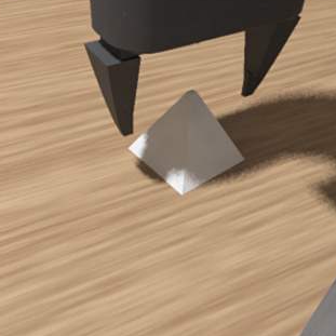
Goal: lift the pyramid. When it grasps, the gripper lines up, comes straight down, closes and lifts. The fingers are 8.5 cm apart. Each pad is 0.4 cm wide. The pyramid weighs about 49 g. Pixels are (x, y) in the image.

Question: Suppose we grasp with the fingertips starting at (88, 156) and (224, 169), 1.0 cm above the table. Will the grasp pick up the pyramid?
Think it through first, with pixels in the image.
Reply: Way in: clear.
The fingers overlap it by 1.2 cm from their tips.
They meet a corner or a slope.
That's too steep for friction to hold.
Answer: No
